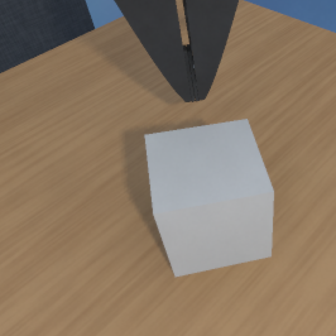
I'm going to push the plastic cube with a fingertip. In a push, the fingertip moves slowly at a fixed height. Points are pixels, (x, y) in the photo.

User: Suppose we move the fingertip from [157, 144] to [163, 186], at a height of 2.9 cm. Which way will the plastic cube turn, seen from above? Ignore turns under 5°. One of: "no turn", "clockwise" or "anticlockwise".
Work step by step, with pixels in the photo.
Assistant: In the photo, it goes mostly down.
The center of mass is at [211, 198].
The push's line passes left of the center of mass.
Pushing down, left of the center of mass, turns it counterclockwise.
Answer: anticlockwise
